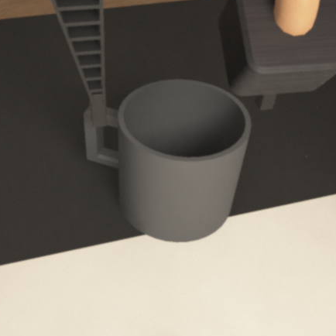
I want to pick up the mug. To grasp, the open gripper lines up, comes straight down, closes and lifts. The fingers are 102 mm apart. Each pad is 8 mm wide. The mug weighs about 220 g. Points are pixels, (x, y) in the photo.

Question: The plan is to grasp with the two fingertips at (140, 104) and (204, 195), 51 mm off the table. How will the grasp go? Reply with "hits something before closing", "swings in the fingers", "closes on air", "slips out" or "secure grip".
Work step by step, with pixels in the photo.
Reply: Way in: clear.
The fingers overlap it by 27 mm from their tips.
Width at the pads: 84 mm
Once gripped, the pads press on it head-on.
Weight: about 220 g
Center of mass: (170, 165), 3 mm horizontally from the middle of where it's gripped
The pads can hold that.
Answer: secure grip
